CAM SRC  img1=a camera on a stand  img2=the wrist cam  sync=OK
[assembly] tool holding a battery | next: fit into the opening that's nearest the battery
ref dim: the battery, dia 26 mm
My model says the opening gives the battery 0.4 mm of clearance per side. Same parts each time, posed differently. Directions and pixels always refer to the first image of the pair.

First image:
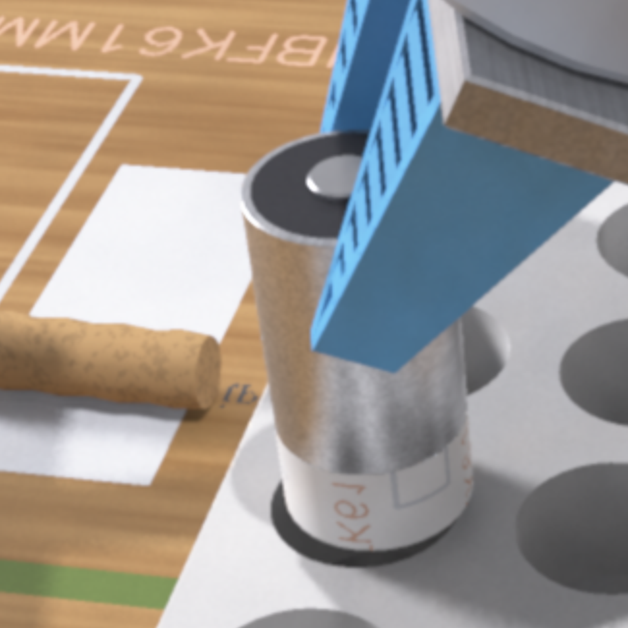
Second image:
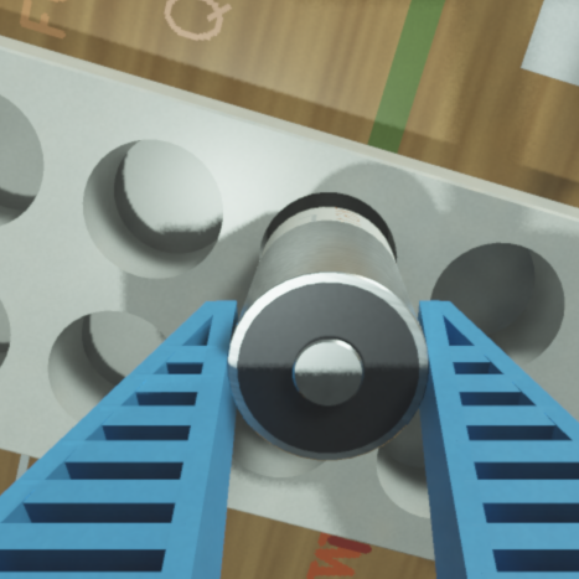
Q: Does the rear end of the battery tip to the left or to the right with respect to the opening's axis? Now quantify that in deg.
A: 0 degrees
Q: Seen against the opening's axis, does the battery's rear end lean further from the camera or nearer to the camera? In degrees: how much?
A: 0 degrees
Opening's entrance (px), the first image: x=366, y=501
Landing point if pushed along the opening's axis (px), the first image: x=381, y=501
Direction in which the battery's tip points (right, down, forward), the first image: [0.03, 0.76, 0.65]
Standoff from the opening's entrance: 2.4 mm

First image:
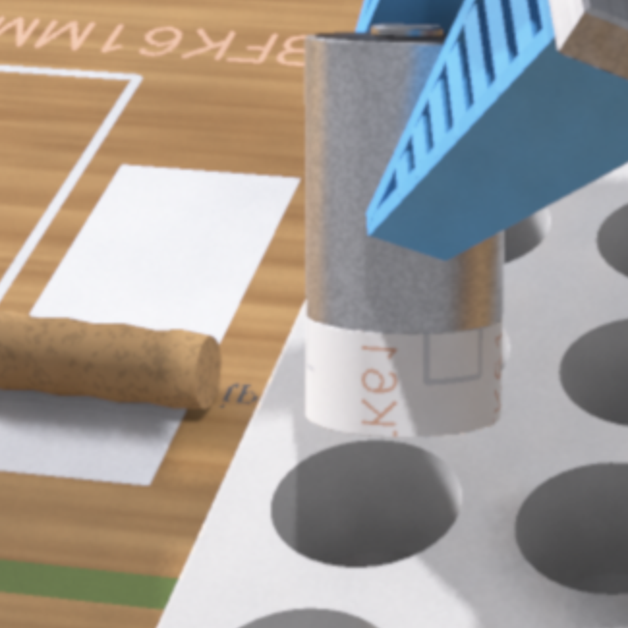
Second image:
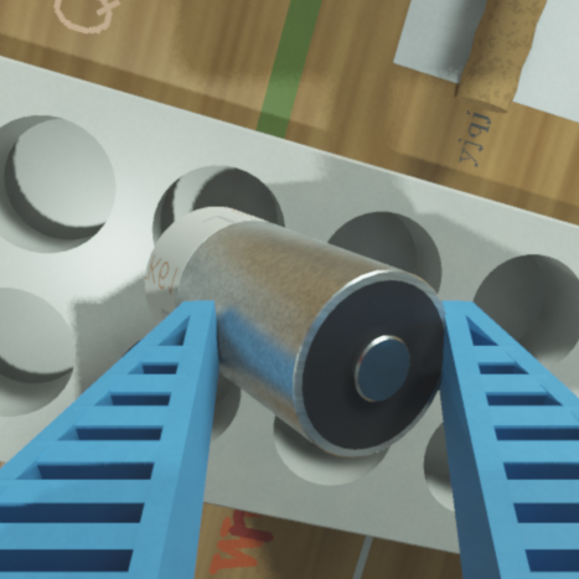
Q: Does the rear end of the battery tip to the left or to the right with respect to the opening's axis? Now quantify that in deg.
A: 6 degrees right
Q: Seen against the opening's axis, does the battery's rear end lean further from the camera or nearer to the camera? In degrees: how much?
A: 26 degrees further
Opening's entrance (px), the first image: x=366, y=501
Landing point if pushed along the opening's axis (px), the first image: x=412, y=505
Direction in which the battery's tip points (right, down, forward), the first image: [-0.03, 0.97, 0.25]
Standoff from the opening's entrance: 15.9 mm

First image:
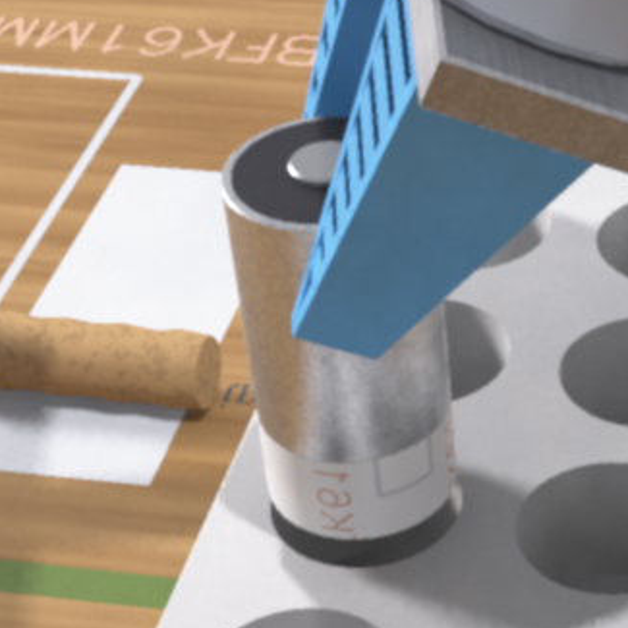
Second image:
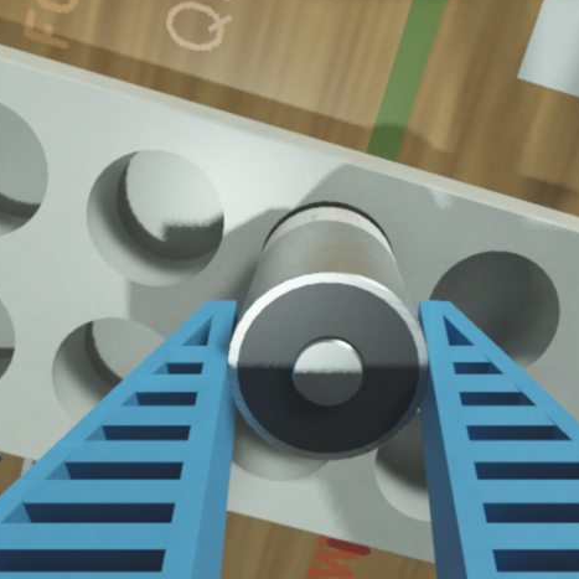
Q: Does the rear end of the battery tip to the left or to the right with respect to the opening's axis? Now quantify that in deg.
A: 0 degrees
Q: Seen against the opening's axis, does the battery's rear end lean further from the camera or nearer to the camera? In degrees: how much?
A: 0 degrees
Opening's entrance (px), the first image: x=366, y=501
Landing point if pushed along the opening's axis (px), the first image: x=366, y=501
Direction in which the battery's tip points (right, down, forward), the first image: [0.03, 0.76, 0.65]
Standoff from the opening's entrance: 4.6 mm

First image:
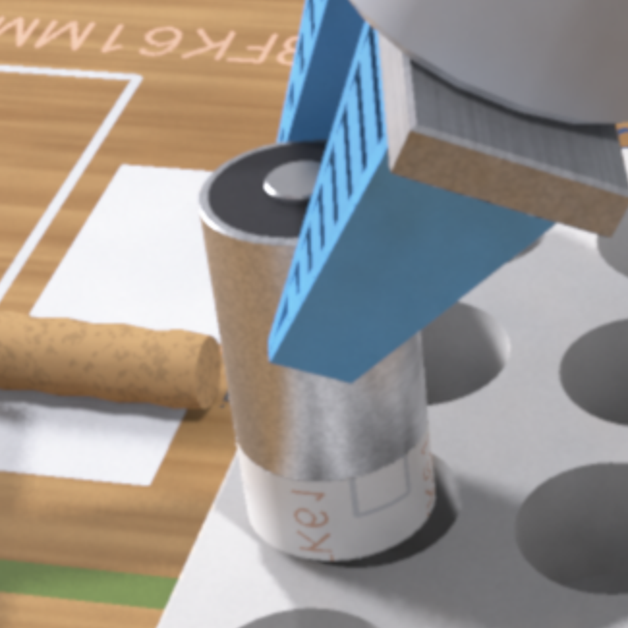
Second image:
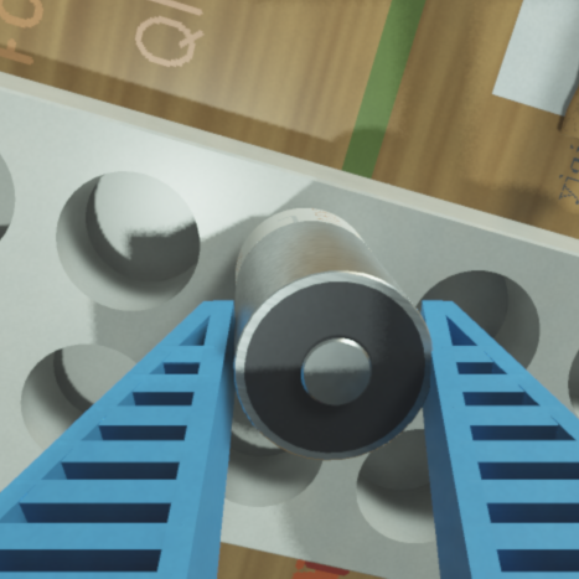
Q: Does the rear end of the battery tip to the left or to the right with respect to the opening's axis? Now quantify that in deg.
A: 0 degrees
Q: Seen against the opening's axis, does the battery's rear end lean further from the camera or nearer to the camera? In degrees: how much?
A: 3 degrees further
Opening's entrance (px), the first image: x=366, y=501
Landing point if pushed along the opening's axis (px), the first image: x=342, y=505
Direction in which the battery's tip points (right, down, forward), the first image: [0.04, 0.79, 0.61]
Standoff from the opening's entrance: 0.8 mm

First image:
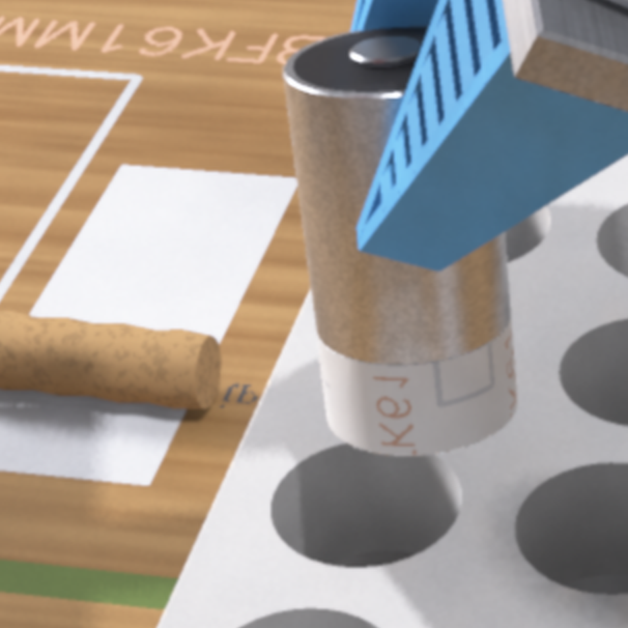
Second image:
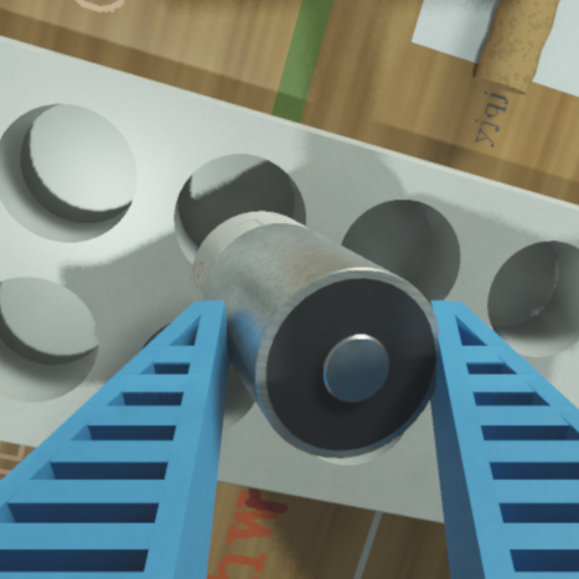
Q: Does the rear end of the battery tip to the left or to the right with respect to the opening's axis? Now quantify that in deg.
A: 0 degrees
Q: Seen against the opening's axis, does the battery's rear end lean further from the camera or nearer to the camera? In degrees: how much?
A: 11 degrees further
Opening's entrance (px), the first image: x=366, y=501
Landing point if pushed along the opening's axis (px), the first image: x=429, y=484
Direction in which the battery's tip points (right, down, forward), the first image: [0.06, 0.86, 0.51]
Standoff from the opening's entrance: 13.5 mm
